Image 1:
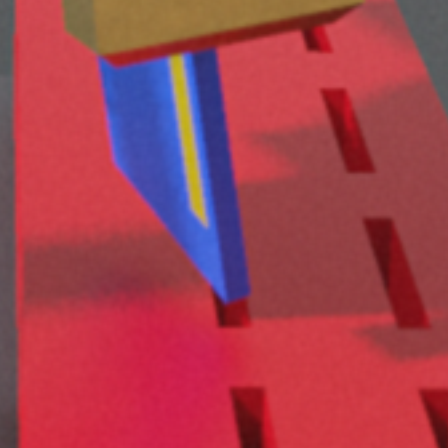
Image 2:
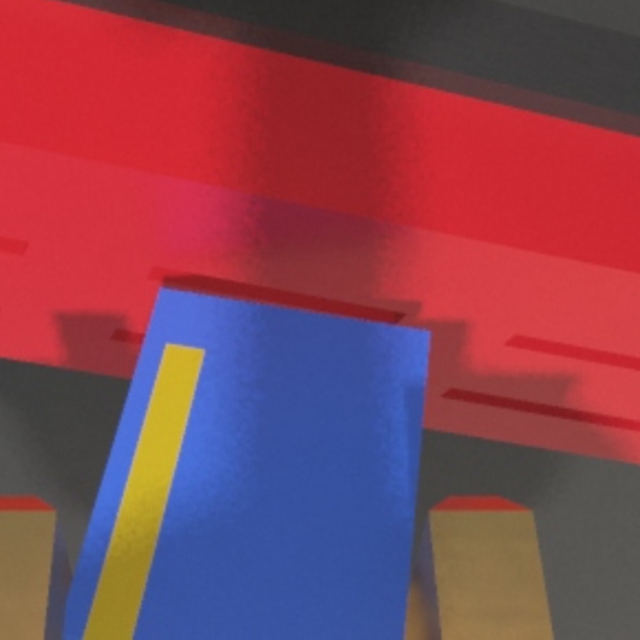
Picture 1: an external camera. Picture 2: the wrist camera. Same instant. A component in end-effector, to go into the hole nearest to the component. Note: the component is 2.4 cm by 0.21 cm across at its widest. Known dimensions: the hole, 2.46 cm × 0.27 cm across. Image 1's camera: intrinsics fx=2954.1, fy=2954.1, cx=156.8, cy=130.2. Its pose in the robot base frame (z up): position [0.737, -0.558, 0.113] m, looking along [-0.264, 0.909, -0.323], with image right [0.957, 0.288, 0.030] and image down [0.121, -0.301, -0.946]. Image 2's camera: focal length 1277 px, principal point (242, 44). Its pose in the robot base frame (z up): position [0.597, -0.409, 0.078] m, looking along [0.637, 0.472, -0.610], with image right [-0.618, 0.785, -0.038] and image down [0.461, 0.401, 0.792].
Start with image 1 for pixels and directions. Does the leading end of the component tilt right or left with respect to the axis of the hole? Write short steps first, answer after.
Leading end at (180, 228)
10 mm back along its center line: (164, 123)
If it were straight, that would be at (184, 111)
The difference has a component of 19.2 px left
At about 12.58 px/mm, that's 19.2 / 12.58 = 1.5 mm
Its tail end leans asin(1.5 / 10) = 9° that way, so its leading end points right
Answer: right

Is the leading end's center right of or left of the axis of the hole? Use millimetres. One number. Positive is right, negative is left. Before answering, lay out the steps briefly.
Leading end at (180, 228), hole at (224, 269)
Gap along the axis ≈ 3.5 mm
Pushed straight in, it lands at (178, 268)
Its miss has a component of 45.1 px left
Scale that way ≈ 12.3 px/mm
Offset = 45.1 / 12.3 = 3.7 mm
Answer: -3.7

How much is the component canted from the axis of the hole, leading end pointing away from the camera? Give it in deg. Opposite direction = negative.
13

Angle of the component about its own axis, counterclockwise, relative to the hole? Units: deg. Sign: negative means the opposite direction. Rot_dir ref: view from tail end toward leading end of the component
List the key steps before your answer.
Across its leading end, its midline runs from (168, 232) to (192, 224)
Matched to the hole, that would run from (167, 230) to (193, 226)
So it's rolled about 19° counterclockwise
Answer: 19

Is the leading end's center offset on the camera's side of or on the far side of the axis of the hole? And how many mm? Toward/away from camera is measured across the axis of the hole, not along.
0.2 mm to the camera's side

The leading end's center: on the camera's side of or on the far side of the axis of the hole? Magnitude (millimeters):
0.2 mm to the camera's side
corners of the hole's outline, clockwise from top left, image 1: (197, 215), (229, 216), (252, 327), (217, 327)
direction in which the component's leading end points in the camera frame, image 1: [0.13, 0.85, 0.52]
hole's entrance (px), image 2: (278, 296)
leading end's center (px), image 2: (293, 315)
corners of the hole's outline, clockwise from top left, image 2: (154, 265), (407, 313), (395, 325), (146, 278)
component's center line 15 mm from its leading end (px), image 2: (264, 462)
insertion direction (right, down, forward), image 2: [0.04, -0.79, 0.61]
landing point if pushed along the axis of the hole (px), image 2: (293, 279)

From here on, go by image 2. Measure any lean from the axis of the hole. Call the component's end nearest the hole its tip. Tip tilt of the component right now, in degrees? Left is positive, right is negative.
-8°

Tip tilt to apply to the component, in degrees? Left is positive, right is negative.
+8°
